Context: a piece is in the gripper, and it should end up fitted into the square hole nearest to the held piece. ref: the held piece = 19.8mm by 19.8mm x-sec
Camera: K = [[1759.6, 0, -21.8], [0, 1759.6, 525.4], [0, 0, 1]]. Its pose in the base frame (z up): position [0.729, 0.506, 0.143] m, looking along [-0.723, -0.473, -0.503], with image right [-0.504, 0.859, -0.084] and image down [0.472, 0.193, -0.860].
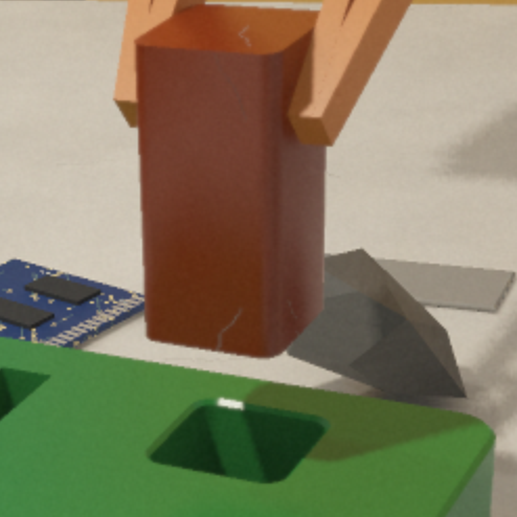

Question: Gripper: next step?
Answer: It's lined up and straight, so slide it straight in.

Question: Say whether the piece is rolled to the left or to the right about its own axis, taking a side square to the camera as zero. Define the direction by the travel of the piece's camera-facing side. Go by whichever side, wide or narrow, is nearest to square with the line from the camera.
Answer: left

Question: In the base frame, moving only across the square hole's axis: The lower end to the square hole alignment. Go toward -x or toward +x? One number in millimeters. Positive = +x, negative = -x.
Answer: 0

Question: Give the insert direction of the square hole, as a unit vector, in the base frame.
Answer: [0.00, 0.00, -1.00]

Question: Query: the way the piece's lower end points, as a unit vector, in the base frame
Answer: [0.00, 0.00, -1.00]

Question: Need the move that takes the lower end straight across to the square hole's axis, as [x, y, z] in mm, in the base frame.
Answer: [-0.1, 0.2, 0.0]

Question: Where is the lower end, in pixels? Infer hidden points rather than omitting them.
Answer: (234, 321)

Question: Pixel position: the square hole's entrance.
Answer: (238, 438)

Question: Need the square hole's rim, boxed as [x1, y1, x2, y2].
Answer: [142, 397, 331, 484]

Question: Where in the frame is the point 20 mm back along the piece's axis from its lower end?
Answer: (233, 182)

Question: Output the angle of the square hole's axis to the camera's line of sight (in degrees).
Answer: 62

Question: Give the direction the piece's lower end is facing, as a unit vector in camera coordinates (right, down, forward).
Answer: [0.08, 0.86, 0.51]

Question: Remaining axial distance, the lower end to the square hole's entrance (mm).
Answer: 18 mm

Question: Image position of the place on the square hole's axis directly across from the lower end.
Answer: (236, 321)

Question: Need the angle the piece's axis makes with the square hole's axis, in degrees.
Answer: 0

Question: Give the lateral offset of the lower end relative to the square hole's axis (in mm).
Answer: 0
